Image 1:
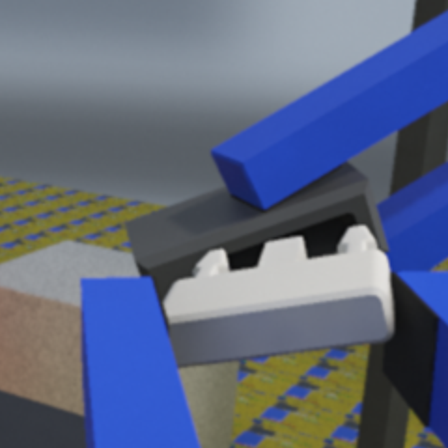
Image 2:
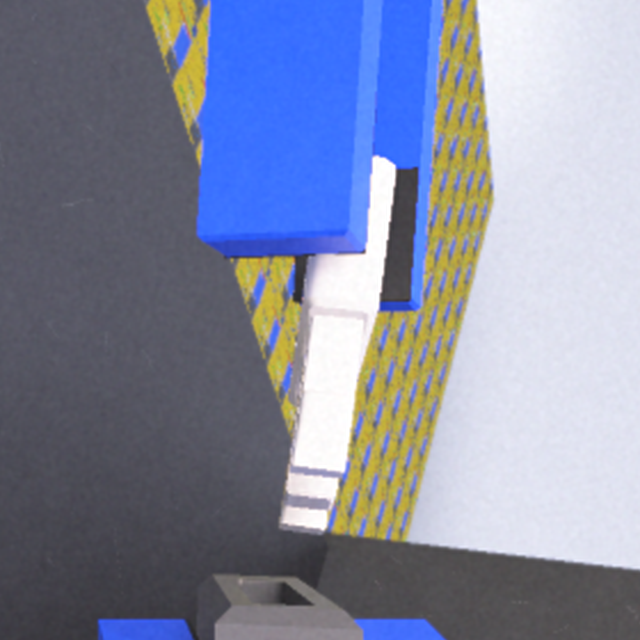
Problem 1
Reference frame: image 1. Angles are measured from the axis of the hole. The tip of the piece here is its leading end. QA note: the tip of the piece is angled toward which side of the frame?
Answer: Right
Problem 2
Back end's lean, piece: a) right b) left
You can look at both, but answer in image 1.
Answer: b
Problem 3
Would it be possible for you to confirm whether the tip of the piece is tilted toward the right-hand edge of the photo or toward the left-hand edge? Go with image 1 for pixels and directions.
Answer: It is tilted toward the right-hand edge.
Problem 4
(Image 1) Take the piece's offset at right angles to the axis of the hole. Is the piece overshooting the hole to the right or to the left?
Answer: left
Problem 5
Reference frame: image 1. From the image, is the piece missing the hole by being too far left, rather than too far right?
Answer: Yes
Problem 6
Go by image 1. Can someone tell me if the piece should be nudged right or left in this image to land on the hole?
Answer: It should be nudged right.
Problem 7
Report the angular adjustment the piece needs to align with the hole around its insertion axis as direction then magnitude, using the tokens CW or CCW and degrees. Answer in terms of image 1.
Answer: CCW 5
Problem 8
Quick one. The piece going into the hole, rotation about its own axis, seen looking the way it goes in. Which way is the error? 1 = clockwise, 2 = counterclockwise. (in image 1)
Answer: 1
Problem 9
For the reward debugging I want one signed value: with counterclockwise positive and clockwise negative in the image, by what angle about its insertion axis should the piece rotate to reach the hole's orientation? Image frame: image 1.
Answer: 5°
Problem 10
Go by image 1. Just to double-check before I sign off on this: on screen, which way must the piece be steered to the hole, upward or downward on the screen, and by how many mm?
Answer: Downward, 4.8 mm
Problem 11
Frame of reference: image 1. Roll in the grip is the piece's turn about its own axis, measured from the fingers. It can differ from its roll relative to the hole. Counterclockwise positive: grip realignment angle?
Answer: -14°
